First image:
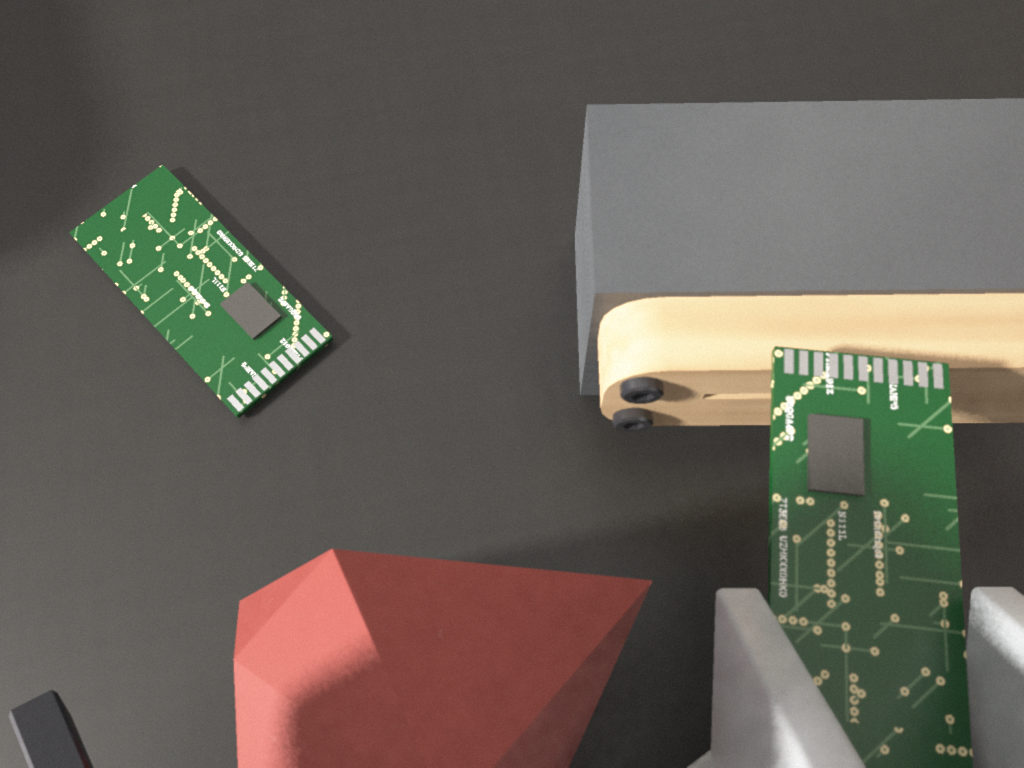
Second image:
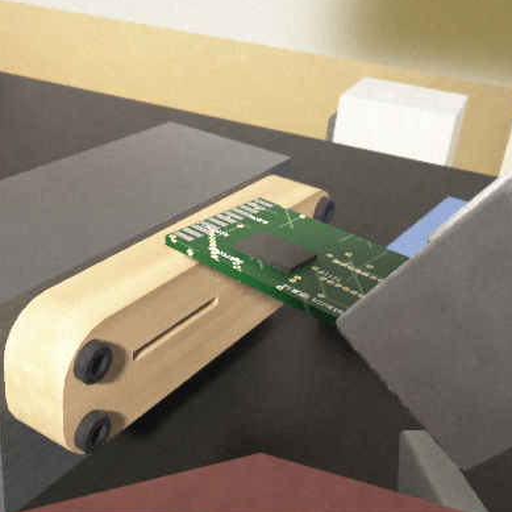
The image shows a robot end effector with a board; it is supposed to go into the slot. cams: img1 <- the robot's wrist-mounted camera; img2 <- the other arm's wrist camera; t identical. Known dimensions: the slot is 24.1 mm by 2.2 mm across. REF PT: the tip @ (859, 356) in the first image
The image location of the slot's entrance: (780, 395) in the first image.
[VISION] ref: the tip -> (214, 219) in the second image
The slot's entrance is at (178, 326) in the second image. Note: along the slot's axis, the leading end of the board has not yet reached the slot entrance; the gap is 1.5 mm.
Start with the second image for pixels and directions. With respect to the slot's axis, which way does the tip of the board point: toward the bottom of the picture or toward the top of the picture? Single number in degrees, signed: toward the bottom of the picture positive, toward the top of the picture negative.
-4
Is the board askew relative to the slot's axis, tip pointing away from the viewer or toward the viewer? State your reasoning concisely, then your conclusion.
Tip at (214, 219)
20 mm back along its center line: (314, 263)
If it were straight, that would be at (322, 258)
The difference has a component of 4.9 px toward the viewer
At about 2.41 px/mm, that's 4.9 / 2.41 = 2.0 mm
Its back end leans asin(2.0 / 20) = 6° that way, so its tip points away from the viewer
Final answer: Away
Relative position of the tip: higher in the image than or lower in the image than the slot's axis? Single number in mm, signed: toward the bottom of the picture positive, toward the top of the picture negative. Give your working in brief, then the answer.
Tip at (214, 219), slot at (178, 326)
Gap along the axis ≈ 1.5 mm
Pushed straight in, it lands at (206, 216)
Its miss has a component of 112.9 px toward the top of the picture
Scale that way ≈ 5.95 px/mm
Offset = 112.9 / 5.95 = 19.0 mm
Final answer: -19.0
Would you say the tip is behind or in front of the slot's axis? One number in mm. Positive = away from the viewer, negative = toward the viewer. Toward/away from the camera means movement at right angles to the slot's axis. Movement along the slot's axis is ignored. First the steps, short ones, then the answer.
The second image: tip at (214, 219), slot at (178, 326)
The first image: tip at (859, 356), slot at (780, 395)
Let g be the gap along the axis, d the offset away from the second image's camera, and s the offset downward in the second image
s ≈ -19.0 mm
In the second image it looks -1.9 mm out along the axis: 0.88 g + 0.47 d + 0.04 s = -1.9
In the first image it looks 11.0 mm across the axis (right is positive): 0.65 d - 0.76 s = 11.0
Solving: g = 1.5 mm, d = -5.3 mm
Final answer: -5.3
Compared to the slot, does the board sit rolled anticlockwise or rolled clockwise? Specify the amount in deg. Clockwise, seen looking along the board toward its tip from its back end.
0°
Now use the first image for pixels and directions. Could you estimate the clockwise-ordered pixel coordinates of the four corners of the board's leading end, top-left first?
(774, 345), (948, 362), (943, 367), (771, 350)
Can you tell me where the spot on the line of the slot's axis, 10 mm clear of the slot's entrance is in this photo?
(788, 456)
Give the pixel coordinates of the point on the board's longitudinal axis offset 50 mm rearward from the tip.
(867, 740)
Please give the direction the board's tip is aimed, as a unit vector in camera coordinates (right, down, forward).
[0.12, -0.92, 0.38]
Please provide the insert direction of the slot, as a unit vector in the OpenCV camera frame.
[0.00, -0.92, 0.38]
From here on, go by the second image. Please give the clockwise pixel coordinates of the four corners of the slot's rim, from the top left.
(133, 352), (218, 294), (217, 304), (132, 363)
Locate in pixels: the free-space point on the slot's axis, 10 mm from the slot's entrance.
(227, 348)
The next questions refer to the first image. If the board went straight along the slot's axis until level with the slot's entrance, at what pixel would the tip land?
(857, 345)
